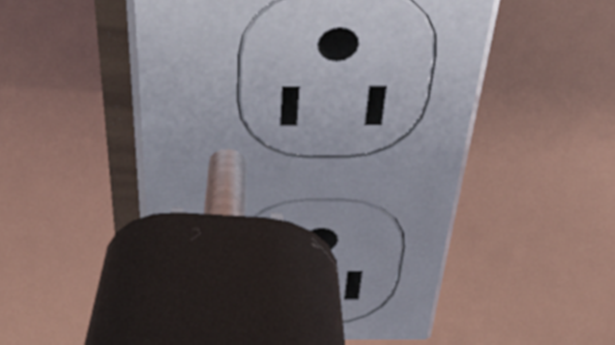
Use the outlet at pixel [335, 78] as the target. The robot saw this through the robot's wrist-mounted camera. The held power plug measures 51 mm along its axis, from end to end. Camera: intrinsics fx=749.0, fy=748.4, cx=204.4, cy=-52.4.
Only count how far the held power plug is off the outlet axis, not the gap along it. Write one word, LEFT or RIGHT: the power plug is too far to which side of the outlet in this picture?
LEFT

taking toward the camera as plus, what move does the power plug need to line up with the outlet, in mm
+2.6 mm

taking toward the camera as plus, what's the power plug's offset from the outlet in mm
-2.6 mm

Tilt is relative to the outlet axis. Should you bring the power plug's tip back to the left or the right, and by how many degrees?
The left, 4°

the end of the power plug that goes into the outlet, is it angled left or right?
right

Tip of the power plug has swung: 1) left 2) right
2
